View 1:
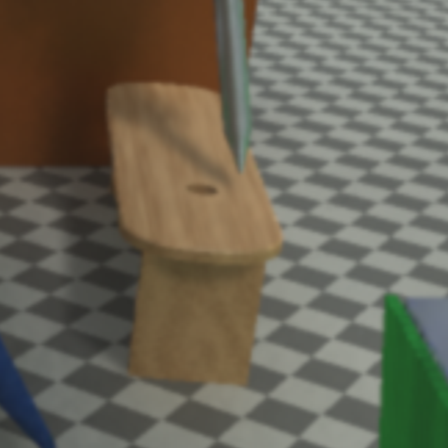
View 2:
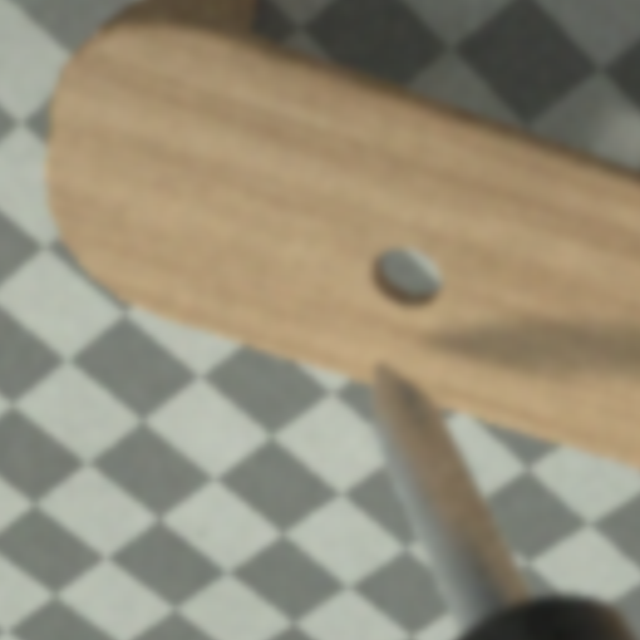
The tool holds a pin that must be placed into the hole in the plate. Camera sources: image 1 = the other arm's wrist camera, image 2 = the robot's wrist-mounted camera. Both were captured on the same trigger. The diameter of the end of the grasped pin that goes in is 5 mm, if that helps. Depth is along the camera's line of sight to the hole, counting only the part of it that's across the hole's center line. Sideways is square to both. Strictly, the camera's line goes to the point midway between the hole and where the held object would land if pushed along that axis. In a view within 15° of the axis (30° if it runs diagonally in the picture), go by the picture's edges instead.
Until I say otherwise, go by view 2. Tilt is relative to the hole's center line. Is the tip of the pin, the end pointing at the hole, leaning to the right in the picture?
No
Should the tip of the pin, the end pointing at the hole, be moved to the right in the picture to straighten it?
Yes
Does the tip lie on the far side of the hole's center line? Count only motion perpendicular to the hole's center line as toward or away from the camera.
yes
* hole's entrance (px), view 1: [202, 189]
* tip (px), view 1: [240, 173]
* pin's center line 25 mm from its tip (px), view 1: [230, 31]
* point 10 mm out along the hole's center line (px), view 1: [209, 133]
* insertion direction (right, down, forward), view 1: [-0.08, 0.93, 0.37]
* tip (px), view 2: [379, 364]
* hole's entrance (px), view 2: [406, 278]
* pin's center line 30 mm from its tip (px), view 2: [499, 618]
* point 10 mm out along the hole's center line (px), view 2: [360, 348]
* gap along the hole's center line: 3.4 mm
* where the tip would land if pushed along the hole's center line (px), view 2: [394, 340]
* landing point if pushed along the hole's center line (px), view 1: [237, 192]
